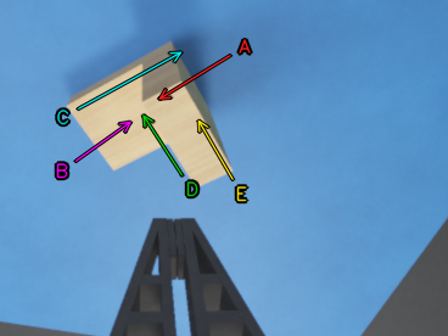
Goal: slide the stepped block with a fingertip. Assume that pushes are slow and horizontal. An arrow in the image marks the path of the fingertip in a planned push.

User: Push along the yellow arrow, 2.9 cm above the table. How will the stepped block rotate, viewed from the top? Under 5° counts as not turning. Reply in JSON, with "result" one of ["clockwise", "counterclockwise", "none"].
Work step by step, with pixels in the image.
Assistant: The push goes from (232, 179) to (198, 121).
In the image, it goes mostly up.
The center of mass is at (161, 110).
The push's line passes right of the center of mass.
Pushing up, right of the center of mass, turns it counterclockwise.
Answer: {"result": "counterclockwise"}
